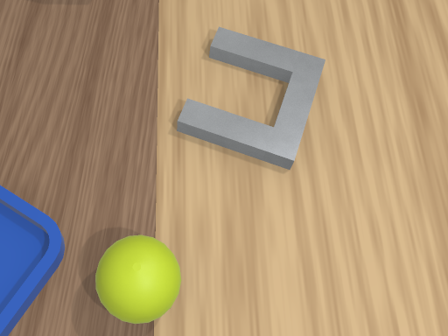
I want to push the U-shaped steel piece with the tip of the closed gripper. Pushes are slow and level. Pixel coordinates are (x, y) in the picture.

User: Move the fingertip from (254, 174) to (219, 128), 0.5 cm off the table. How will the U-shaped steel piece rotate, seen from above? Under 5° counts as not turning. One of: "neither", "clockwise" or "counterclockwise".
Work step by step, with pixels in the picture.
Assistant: In the picture, it goes mostly up.
The center of mass is at (262, 97).
The push's line passes left of the center of mass.
Pushing up, left of the center of mass, turns it clockwise.
Answer: clockwise
